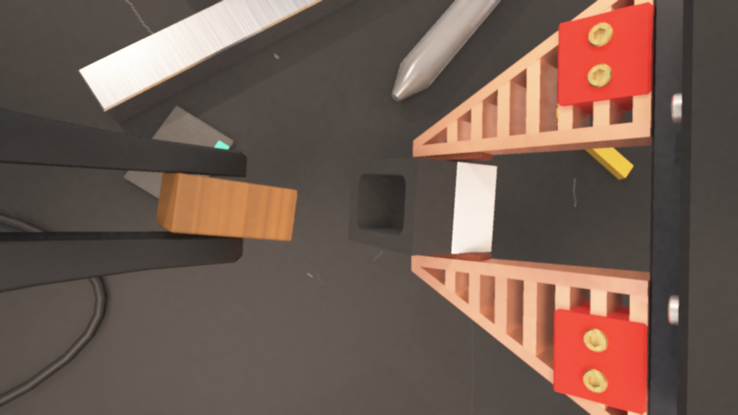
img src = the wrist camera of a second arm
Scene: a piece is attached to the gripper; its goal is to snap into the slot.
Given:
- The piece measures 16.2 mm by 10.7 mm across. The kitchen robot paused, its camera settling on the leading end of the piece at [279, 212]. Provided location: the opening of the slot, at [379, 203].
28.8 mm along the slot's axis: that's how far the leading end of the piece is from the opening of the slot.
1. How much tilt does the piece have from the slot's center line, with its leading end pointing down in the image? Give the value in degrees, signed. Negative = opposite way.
5

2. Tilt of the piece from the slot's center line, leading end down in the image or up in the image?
Down

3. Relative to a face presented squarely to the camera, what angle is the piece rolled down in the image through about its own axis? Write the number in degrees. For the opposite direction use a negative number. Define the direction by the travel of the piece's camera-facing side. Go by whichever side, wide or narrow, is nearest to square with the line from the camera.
2

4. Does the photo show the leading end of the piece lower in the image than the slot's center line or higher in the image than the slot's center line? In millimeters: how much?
Lower, 2.9 mm

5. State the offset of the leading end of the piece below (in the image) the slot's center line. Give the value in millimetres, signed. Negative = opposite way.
2.9

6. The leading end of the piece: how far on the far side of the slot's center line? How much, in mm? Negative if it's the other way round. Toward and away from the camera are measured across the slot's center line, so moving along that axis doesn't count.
-2.1

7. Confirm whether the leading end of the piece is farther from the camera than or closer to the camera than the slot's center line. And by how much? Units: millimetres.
Closer, 2.1 mm

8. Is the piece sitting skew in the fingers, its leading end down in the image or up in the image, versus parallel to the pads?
Down

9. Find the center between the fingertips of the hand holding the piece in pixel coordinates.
[238, 205]

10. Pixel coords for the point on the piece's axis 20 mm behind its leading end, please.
[184, 202]

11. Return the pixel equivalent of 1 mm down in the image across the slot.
3.8

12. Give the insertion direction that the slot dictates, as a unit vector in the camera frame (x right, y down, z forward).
[0.82, 0.02, 0.57]

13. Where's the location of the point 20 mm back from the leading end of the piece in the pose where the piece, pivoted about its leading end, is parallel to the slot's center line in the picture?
[183, 211]

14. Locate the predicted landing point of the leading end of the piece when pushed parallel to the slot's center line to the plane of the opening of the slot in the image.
[384, 214]
